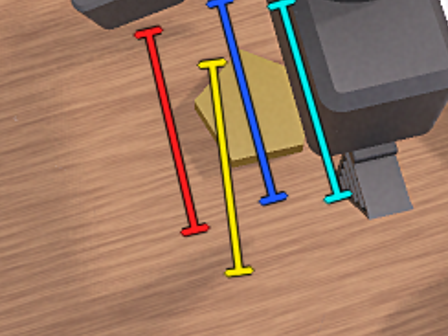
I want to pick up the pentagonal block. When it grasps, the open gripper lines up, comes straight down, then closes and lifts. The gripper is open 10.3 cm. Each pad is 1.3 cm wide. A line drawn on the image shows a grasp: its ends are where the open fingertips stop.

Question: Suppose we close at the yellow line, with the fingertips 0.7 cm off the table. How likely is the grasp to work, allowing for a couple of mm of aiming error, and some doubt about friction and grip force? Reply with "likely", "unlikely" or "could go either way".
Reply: unlikely
